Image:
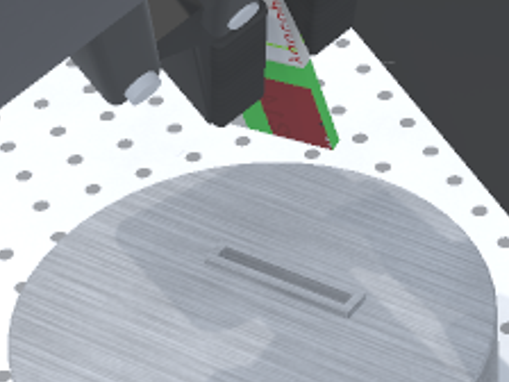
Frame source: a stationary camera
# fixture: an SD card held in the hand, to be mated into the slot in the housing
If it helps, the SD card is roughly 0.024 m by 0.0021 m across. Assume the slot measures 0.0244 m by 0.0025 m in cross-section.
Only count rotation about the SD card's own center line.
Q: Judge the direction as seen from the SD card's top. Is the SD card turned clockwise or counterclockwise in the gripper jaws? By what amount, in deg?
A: Counterclockwise, 25 deg

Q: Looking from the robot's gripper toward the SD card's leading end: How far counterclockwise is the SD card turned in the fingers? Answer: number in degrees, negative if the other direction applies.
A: 25

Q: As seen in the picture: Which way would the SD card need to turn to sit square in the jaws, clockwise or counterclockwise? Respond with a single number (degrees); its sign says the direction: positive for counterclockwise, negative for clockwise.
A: -25

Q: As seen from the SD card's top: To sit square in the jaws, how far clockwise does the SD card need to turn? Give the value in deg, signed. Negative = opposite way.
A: 25
